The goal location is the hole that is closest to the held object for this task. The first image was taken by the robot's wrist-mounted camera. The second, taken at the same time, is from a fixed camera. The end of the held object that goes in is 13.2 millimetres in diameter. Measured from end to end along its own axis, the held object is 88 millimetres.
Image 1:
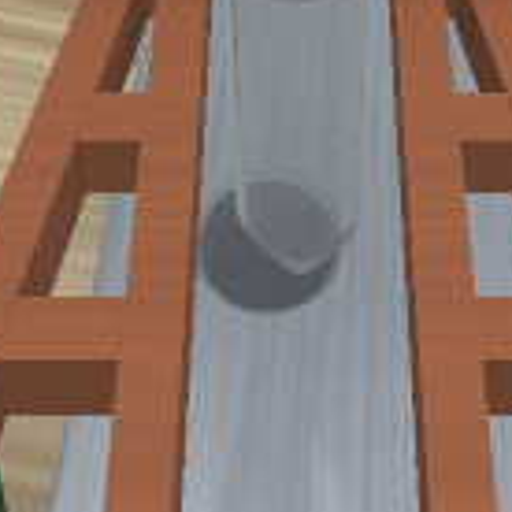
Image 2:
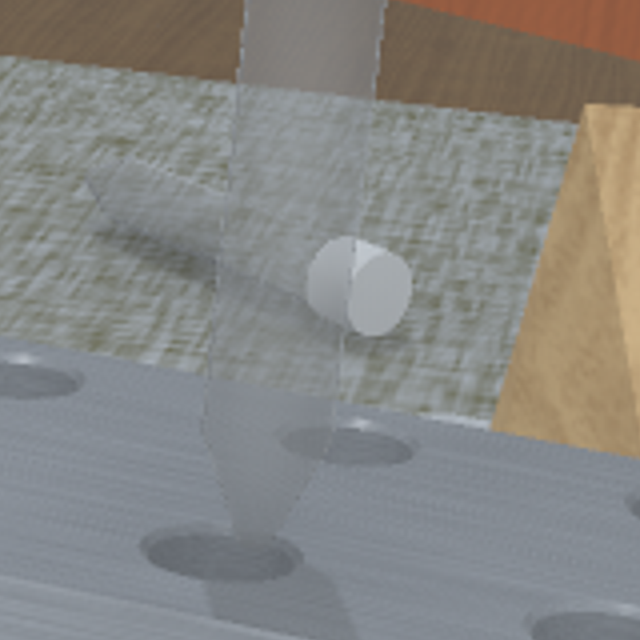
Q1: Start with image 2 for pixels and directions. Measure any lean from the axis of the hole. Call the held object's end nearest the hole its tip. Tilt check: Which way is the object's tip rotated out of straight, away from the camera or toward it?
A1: The tip is rotated 2° away from the camera.

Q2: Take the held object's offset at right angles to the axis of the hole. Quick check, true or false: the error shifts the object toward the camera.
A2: False

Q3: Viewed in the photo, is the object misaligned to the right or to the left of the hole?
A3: Right

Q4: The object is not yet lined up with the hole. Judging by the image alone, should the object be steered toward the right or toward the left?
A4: Toward the left

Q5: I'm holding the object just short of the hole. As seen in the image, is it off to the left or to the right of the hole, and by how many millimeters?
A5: To the right, 3.2 mm
